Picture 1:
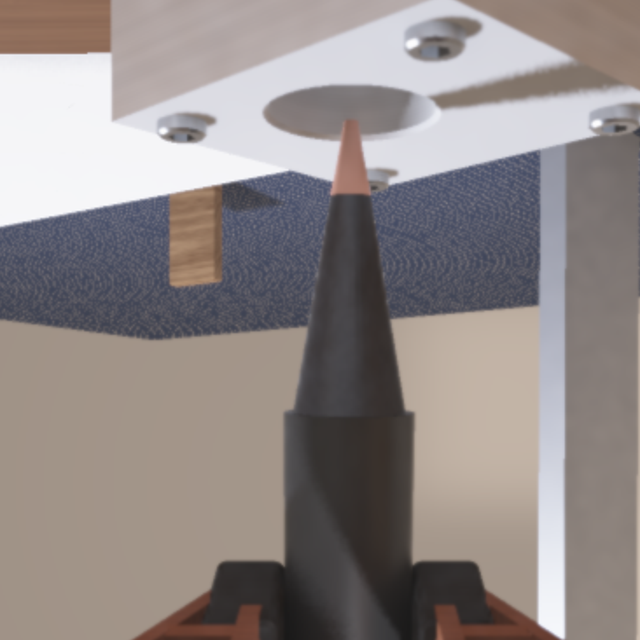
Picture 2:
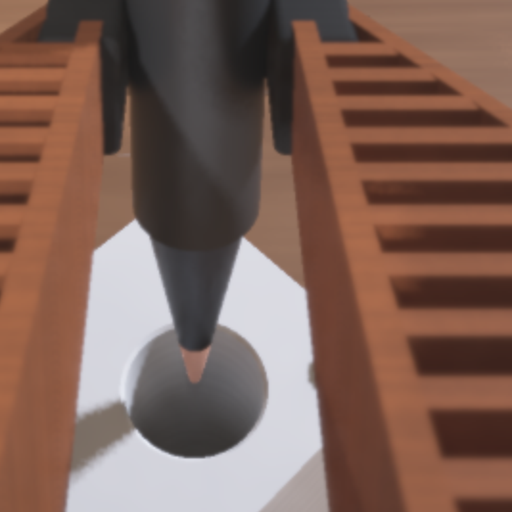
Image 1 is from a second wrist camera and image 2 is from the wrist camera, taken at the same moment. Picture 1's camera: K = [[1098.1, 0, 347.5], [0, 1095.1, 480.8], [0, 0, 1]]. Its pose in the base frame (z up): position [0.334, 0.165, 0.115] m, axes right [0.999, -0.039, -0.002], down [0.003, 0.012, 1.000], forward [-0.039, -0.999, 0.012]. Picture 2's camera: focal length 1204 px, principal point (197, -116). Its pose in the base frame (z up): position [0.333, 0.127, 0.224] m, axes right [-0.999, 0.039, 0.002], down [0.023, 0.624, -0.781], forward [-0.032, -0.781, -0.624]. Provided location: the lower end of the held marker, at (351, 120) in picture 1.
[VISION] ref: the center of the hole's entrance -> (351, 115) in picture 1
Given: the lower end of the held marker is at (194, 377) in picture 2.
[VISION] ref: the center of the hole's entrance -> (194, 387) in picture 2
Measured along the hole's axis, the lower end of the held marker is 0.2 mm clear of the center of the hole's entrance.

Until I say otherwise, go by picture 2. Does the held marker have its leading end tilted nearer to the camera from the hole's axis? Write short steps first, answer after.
If it were straight, the held marker would be seen about 29° from end-on
It's seen about 36° from end-on
Its tail end leans 36 - 29 = 7° further from the camera, so its leading end points nearer to the camera
So: yes
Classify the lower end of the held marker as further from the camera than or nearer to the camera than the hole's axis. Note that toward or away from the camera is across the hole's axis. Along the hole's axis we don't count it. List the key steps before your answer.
Picture 2: leading end at (194, 377), hole at (194, 387)
Picture 1: leading end at (351, 120), hole at (351, 115)
Let g be the gap along the axis, d the offset away from picture 2's camera, and s the offset to the right in picture 2
s ≈ 0.1 mm
In picture 2 it looks 1.1 mm out along the axis: 0.48 g + 0.88 d = 1.1
In picture 1 it looks 0.6 mm out along the axis: 0.95 g + 0.31 d = 0.6
Solving: g = 0.3 mm, d = 1.1 mm
So: further
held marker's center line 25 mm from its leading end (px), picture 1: (349, 351)
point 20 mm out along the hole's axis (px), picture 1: (351, 300)
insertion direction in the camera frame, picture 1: [0.00, -1.00, -0.01]
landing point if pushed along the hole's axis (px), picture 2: (194, 378)
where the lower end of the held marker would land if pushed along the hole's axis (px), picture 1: (351, 118)
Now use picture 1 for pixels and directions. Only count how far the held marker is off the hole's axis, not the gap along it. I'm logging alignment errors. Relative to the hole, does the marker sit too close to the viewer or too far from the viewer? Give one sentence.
It sits too far from the viewer.
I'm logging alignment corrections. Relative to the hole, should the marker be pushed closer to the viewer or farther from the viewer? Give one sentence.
It should be pushed closer to the viewer.
